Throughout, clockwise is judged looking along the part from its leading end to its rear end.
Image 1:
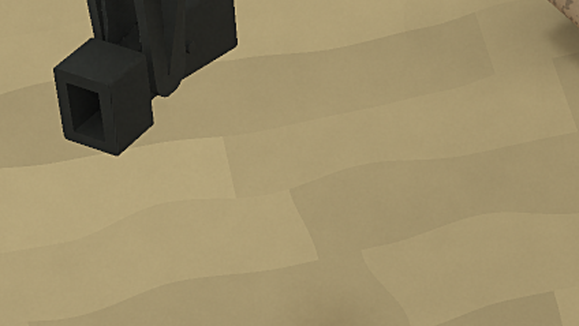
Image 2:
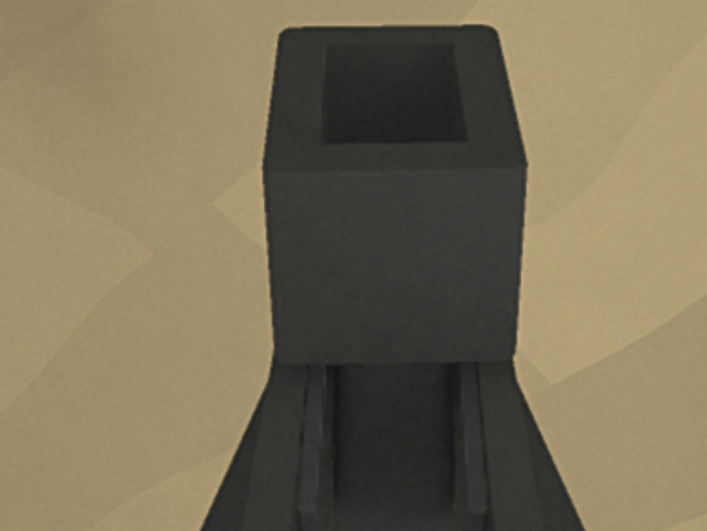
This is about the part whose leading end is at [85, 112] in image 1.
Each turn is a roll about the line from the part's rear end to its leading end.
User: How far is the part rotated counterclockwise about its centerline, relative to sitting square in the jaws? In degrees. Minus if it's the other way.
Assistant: +1
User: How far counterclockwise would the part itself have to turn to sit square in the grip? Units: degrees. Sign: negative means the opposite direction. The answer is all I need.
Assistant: -1
